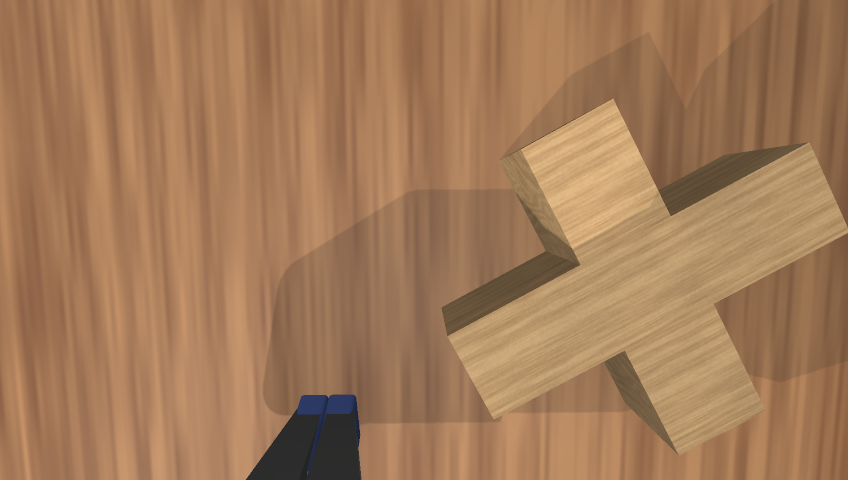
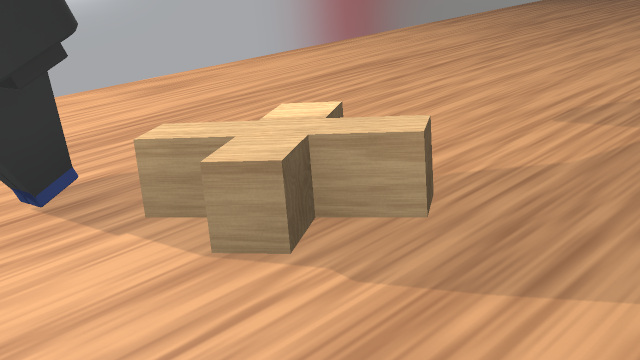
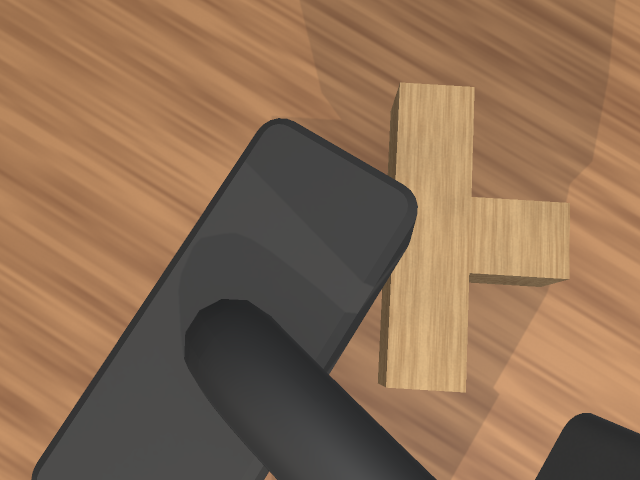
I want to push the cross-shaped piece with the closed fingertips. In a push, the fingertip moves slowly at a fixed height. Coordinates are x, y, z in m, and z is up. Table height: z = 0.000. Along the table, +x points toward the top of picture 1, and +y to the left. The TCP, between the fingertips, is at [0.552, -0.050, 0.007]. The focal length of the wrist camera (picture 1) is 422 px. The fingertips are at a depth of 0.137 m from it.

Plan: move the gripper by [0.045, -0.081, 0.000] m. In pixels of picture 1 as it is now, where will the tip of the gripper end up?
[585, 278]

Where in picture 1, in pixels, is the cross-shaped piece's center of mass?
[620, 274]

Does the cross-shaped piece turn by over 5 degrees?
No
